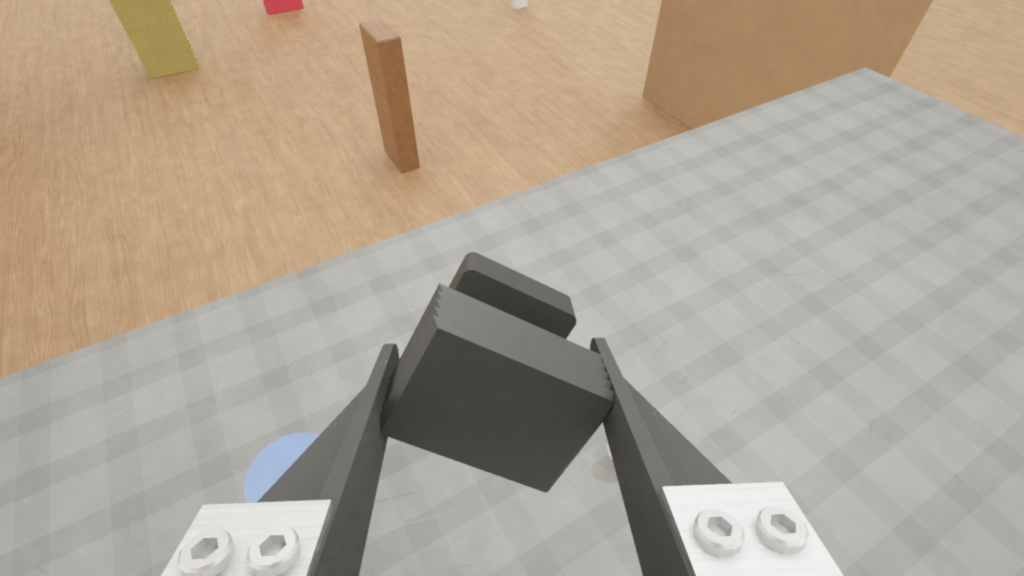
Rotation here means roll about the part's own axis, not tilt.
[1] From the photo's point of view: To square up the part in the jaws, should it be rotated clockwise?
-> No
